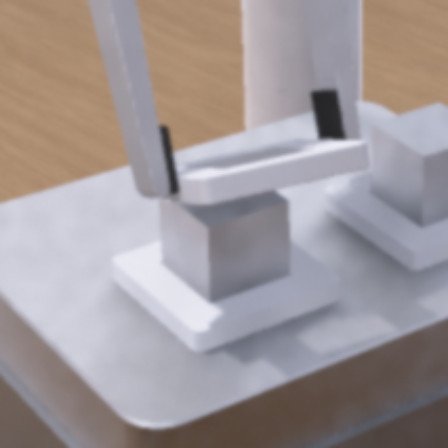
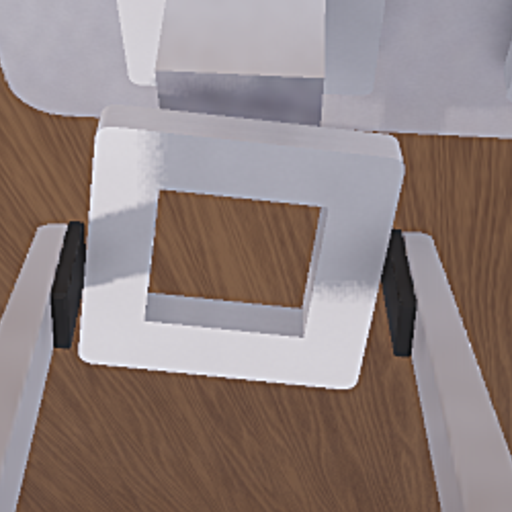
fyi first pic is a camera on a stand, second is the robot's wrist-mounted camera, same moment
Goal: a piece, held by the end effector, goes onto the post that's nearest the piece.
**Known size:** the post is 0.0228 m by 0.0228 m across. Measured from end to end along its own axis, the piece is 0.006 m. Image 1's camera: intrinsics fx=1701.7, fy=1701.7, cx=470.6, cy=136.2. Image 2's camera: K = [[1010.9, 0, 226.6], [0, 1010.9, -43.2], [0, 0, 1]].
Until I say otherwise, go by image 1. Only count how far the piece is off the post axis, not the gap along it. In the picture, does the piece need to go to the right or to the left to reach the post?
It needs to go to the left.
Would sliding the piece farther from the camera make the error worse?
No
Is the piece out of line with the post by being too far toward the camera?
Yes
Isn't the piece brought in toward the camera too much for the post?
Yes
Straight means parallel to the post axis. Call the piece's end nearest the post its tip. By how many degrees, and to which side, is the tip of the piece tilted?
9° to the right
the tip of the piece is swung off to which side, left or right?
right
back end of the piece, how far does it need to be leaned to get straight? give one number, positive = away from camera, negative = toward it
-22°
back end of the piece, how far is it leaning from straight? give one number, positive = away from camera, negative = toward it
+22°
